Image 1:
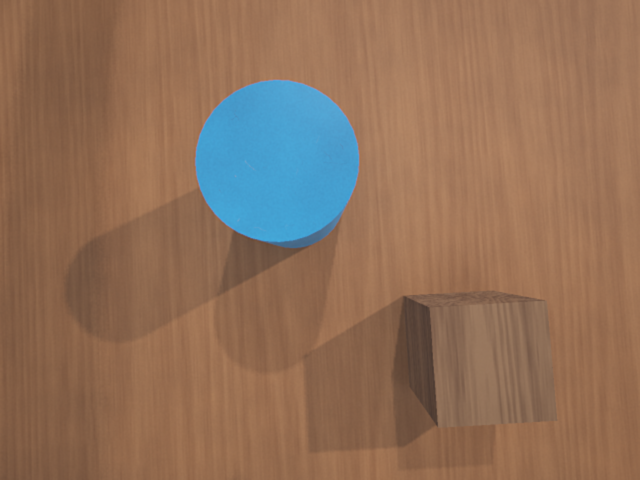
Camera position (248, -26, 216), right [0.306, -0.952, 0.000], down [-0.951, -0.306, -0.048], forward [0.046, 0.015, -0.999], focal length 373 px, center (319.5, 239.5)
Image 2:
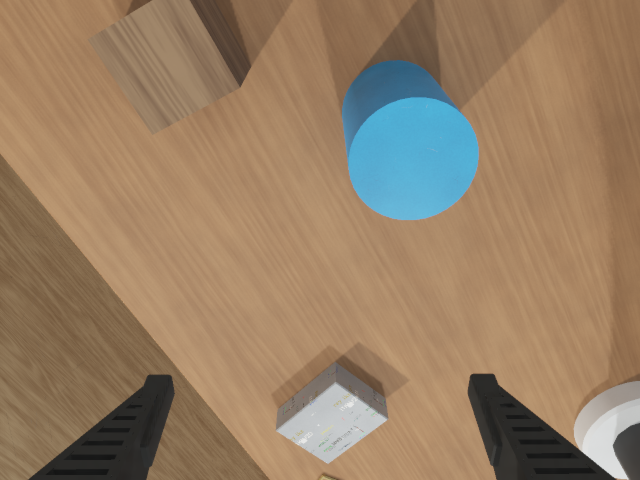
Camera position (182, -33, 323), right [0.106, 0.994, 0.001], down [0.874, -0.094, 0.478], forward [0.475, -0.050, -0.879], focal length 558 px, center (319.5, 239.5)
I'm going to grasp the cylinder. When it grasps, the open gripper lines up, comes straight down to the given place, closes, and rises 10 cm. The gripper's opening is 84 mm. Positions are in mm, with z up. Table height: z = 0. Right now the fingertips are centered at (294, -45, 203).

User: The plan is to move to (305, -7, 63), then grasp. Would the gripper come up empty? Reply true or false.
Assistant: true
